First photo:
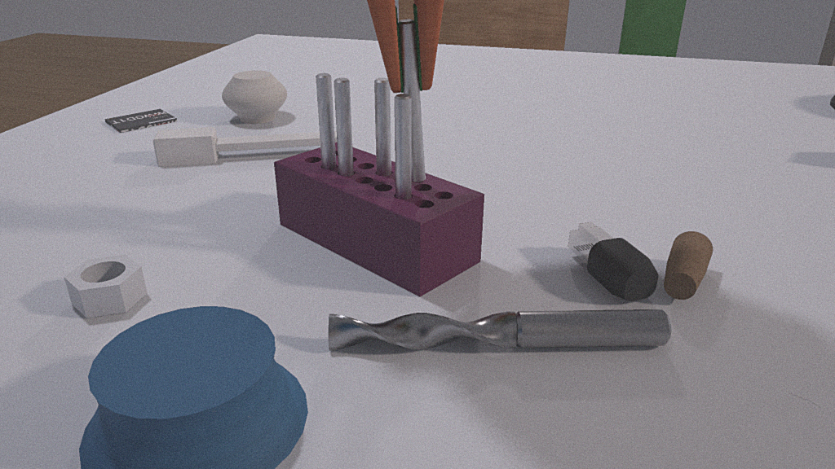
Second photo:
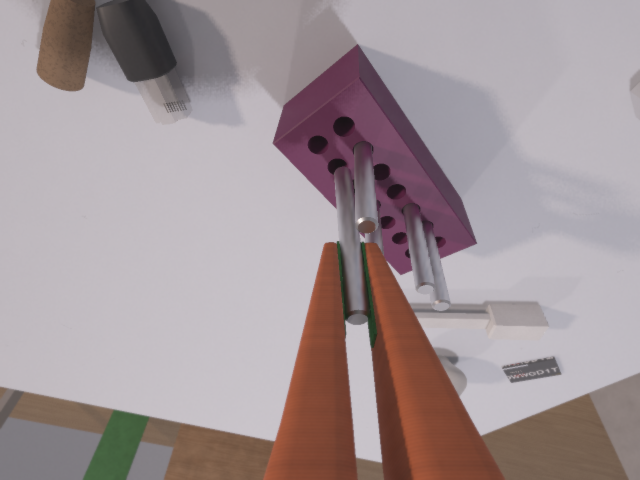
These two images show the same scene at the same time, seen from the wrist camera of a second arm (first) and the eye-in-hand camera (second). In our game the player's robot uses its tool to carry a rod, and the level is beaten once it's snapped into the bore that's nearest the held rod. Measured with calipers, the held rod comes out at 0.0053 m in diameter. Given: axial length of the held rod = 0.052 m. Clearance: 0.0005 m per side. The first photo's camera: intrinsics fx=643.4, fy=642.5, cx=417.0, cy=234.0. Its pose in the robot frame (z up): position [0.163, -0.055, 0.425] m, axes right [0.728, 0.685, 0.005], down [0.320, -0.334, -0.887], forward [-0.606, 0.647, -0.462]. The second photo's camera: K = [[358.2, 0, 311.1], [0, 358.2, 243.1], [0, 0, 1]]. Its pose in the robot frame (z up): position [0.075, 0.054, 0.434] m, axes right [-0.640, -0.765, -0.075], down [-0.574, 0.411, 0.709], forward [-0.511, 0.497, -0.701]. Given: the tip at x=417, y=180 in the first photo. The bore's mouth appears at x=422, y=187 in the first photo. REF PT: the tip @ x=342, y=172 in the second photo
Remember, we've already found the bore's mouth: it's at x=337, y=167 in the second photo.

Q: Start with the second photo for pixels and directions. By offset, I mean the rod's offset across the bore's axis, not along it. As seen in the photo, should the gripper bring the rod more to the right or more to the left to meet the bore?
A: It should bring it more to the left.
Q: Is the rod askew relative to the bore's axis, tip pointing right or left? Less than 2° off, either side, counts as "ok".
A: left
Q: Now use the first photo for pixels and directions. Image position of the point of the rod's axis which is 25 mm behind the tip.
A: x=412, y=108
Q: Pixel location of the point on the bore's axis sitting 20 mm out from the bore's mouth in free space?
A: x=423, y=130
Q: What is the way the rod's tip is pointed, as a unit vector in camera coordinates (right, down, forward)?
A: [0.07, 0.88, 0.47]
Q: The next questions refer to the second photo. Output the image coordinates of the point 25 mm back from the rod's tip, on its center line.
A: x=348, y=228
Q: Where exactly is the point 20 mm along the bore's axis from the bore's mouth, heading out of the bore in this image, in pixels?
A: x=335, y=208
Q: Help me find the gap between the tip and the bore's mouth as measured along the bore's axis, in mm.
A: 2.5
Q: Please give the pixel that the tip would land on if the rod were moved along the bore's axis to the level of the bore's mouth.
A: x=342, y=168
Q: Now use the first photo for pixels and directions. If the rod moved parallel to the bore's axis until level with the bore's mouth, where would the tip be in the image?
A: x=417, y=187
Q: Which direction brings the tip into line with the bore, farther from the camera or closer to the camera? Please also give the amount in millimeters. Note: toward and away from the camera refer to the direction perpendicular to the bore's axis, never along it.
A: 0.2 mm closer
